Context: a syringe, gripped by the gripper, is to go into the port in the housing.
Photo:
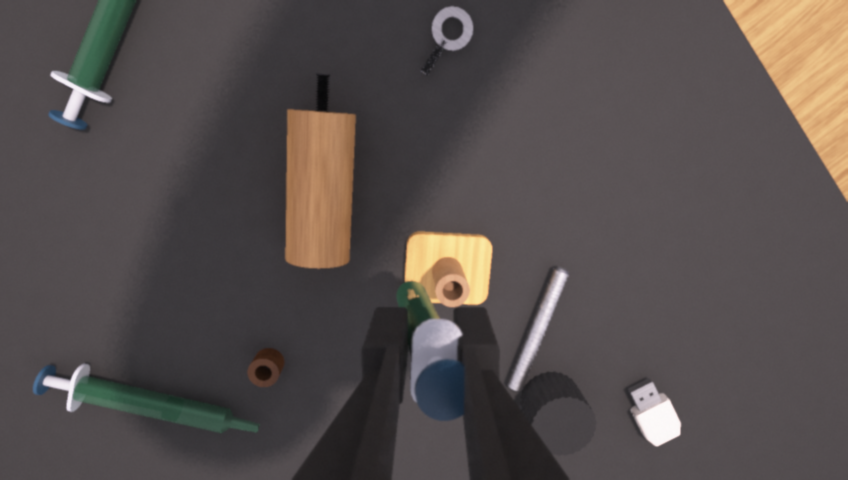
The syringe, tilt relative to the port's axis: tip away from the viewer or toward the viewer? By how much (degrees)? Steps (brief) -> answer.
If it were straight, the syringe would be seen about 18° from end-on
It's seen about 14° from end-on
Its rear end leans 18 - 14 = 4° toward the viewer, so its tip points away from the viewer
Answer: 4 degrees away
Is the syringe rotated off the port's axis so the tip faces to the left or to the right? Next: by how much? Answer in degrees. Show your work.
Tip at [408, 285]
50 mm back along its center line: [421, 323]
If it were straight, that would be at [409, 337]
The difference has a component of 14.1 px to the right
At about 3.26 px/mm, that's 14.1 / 3.26 = 4.3 mm
Its rear end leans asin(4.3 / 50) = 5° that way, so its tip points to the left
Answer: 5 degrees left
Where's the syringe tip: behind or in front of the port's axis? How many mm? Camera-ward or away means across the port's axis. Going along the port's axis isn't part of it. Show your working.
Tip at [408, 285], port at [452, 290]
Gap along the axis ≈ 2.8 mm
Pushed straight in, it lands at [408, 283]
Its miss has a component of 14.1 px toward the viewer
Scale that way ≈ 2.34 px/mm
Offset = 14.1 / 2.34 = 6.0 mm
Answer: 6.0 mm in front
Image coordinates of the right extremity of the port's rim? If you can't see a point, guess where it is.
[463, 289]
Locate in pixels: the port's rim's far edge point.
[454, 300]
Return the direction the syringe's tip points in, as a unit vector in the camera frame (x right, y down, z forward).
[-0.12, -0.14, 0.98]
